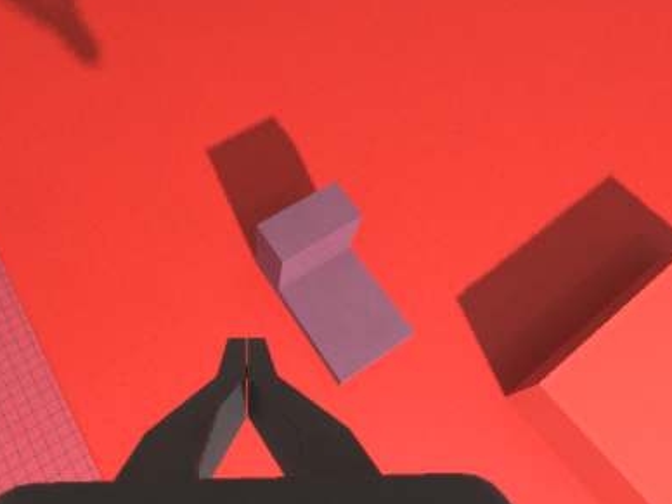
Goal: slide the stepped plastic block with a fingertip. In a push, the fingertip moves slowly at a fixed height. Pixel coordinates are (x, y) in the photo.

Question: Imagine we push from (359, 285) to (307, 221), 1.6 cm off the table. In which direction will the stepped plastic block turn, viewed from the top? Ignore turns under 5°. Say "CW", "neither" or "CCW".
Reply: CCW

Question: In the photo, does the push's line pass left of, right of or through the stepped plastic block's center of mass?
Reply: Right of it

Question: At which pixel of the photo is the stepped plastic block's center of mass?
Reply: (318, 265)
